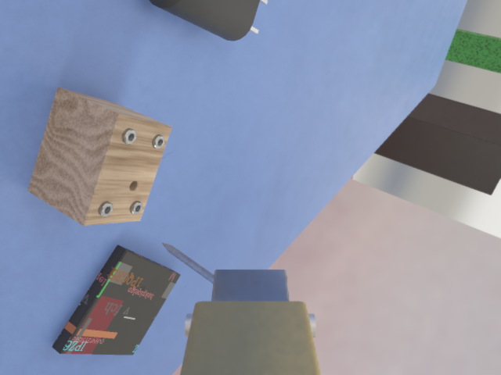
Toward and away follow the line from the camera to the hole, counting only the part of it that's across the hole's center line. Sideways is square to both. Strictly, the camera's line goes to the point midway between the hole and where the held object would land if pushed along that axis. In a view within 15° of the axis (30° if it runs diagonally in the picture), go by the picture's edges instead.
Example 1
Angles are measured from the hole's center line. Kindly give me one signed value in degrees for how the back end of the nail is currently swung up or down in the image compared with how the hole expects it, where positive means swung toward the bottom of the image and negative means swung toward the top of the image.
+5°
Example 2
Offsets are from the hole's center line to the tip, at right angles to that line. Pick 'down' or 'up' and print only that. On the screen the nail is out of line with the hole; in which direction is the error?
down
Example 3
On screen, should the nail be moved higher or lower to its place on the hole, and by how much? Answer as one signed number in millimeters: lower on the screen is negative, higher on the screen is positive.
+11 mm
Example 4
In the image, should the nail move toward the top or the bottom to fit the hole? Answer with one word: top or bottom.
top
